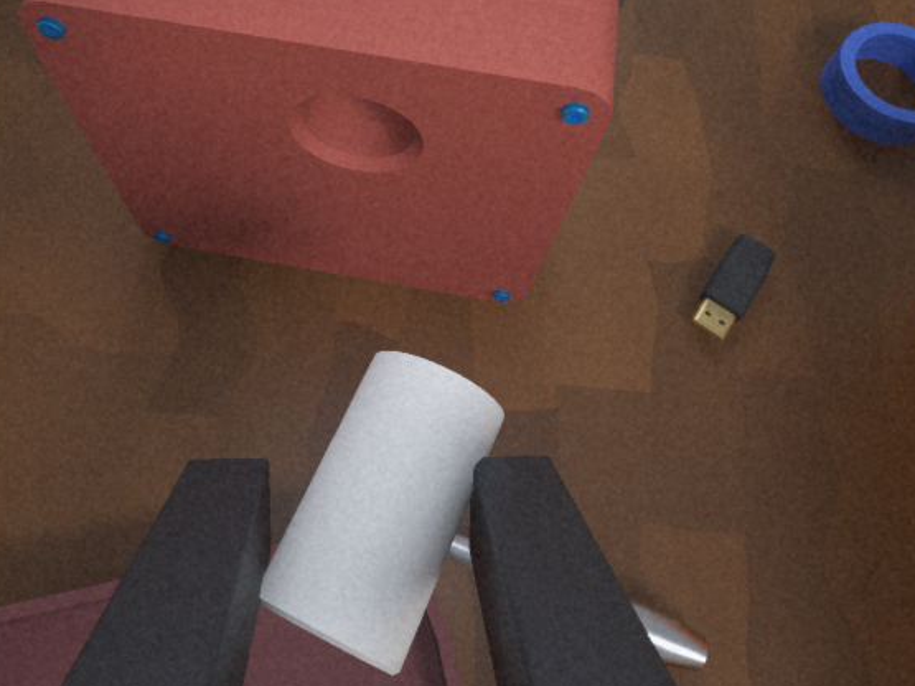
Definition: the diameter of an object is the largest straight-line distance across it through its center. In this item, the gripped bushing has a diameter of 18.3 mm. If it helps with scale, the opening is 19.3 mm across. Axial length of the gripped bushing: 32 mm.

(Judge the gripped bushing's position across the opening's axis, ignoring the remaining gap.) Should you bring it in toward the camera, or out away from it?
Out away from it
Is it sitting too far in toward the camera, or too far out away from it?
Too far in toward the camera
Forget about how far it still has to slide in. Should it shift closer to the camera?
No
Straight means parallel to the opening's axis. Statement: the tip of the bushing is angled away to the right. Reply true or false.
true
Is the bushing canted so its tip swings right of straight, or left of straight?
Right
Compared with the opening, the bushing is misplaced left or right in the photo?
Right
